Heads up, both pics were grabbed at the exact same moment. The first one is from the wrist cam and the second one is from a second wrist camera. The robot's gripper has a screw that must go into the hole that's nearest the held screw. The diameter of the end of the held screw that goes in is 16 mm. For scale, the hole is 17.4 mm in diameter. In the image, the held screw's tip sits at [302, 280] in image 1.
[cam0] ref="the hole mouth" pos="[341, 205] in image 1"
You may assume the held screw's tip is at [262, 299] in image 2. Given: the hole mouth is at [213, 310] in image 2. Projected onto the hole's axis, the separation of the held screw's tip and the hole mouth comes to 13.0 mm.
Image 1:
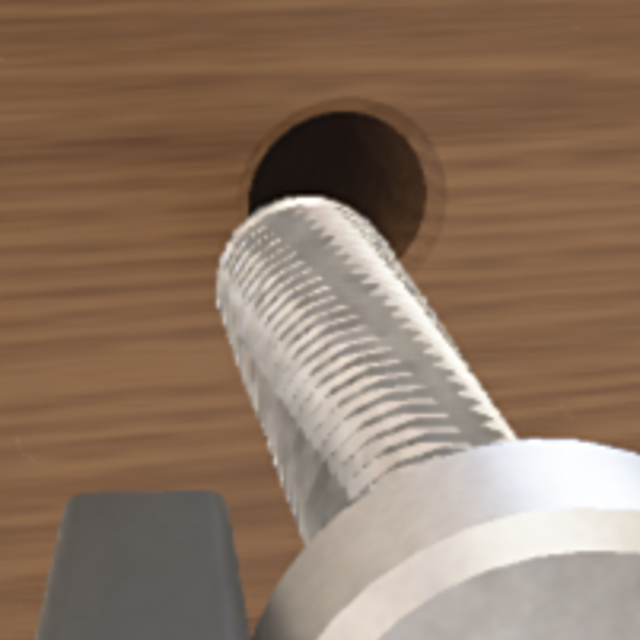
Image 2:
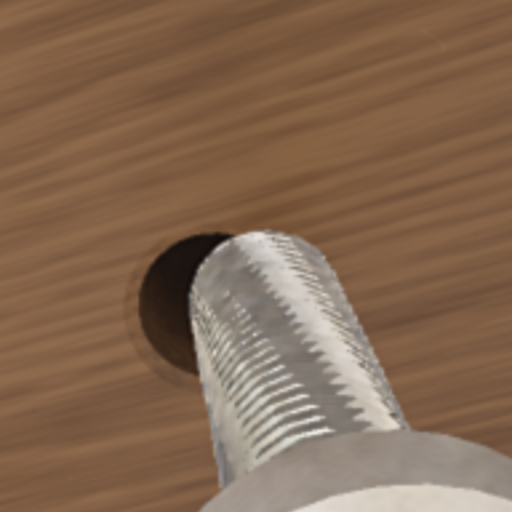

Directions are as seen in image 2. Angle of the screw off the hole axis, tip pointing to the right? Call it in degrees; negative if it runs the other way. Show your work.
Tip at [262, 299]
50 mm back along its center line: [315, 461]
If it were straight, that would be at [256, 480]
The difference has a component of 57.2 px to the right
At about 12.4 px/mm, that's 57.2 / 12.4 = 4.6 mm
Its rear end leans asin(4.6 / 50) = 5° that way, so its tip points to the left
Final answer: -5
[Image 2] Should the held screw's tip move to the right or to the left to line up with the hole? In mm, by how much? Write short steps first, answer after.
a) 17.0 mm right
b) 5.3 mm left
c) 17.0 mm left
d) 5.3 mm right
Tip at [262, 299], hole at [213, 310]
Gap along the axis ≈ 13.0 mm
Pushed straight in, it lands at [263, 265]
Its miss has a component of 47.2 px to the right
Scale that way ≈ 8.93 px/mm
Offset = 47.2 / 8.93 = 5.3 mm
Final answer: b
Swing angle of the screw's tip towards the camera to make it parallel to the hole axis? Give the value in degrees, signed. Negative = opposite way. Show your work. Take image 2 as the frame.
Tip at [262, 299]
50 mm back along its center line: [315, 461]
If it were straight, that would be at [256, 480]
The difference has a component of 22.2 px nearer to the camera
At about 11.31 px/mm, that's 22.2 / 11.31 = 2.0 mm
Its rear end leans asin(2.0 / 50) = 2° that way, so its tip points further from the camera
Final answer: 2
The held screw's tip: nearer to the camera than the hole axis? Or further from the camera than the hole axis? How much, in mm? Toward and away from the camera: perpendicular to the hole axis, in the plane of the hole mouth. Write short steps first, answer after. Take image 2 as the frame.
Image 2: tip at [262, 299], hole at [213, 310]
Image 1: tip at [302, 280], hole at [341, 205]
Let g be the gap along the axis, d the offset away from image 2's camera, and s the offset to the right in image 2
s ≈ 5.3 mm
In image 2 it looks -1.6 mm out along the axis: 0.3 g + 0.95 d - 0.04 s = -1.6
In image 1 it looks 1.9 mm out along the axis: 0.34 g - 0.37 d - 0.86 s = 1.9
Solving: g = 13.0 mm, d = -5.6 mm
Final answer: 5.6 mm nearer
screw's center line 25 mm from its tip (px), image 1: [345, 364]
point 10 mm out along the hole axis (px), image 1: [369, 230]
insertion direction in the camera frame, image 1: [-0.12, -0.32, 0.94]
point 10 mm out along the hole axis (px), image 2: [210, 337]
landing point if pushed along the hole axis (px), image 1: [269, 245]
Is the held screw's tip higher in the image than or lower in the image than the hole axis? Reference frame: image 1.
lower
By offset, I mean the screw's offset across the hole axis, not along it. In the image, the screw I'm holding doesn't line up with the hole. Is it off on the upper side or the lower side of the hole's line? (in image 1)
lower
